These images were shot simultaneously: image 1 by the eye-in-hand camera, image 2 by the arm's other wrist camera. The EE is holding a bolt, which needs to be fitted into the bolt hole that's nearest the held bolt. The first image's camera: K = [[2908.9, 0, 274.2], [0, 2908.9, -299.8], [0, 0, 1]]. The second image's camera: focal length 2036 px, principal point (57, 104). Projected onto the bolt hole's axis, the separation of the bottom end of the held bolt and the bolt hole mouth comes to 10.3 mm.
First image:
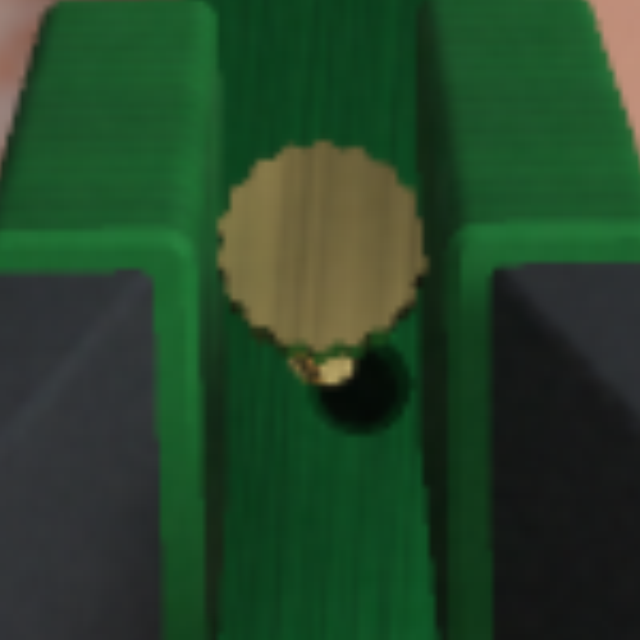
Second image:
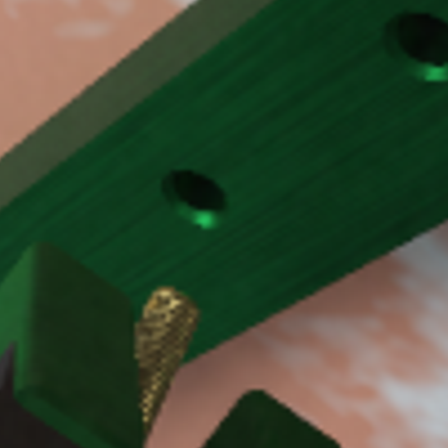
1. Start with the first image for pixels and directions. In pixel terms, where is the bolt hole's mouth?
(358, 383)
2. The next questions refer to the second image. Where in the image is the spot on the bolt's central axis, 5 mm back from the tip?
(153, 356)
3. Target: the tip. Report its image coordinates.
(175, 307)
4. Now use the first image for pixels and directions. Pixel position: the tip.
(323, 348)
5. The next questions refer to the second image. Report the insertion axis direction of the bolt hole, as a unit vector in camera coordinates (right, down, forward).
[0.46, -0.65, 0.60]
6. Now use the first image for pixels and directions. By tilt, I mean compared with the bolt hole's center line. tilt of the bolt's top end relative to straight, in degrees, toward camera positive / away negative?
+8°
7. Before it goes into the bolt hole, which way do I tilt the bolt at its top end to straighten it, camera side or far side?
Far side
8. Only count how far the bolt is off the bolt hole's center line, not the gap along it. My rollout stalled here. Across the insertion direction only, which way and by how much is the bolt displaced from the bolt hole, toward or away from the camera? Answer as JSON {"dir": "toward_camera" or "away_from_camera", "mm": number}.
{"dir": "toward_camera", "mm": 2}
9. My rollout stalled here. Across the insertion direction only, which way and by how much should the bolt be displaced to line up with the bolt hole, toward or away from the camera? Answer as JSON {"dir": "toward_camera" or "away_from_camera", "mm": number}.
{"dir": "away_from_camera", "mm": 2}
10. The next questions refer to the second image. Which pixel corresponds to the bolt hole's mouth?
(196, 198)
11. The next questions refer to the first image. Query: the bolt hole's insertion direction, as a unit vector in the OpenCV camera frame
[-0.05, 0.53, 0.85]
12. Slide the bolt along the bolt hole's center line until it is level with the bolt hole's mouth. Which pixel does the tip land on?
(312, 411)
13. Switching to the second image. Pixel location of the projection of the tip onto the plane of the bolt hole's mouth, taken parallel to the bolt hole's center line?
(233, 210)
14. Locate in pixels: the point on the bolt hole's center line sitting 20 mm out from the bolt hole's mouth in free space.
(77, 390)
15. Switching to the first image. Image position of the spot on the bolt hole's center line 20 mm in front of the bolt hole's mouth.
(387, 251)
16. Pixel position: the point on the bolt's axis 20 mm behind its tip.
(322, 258)
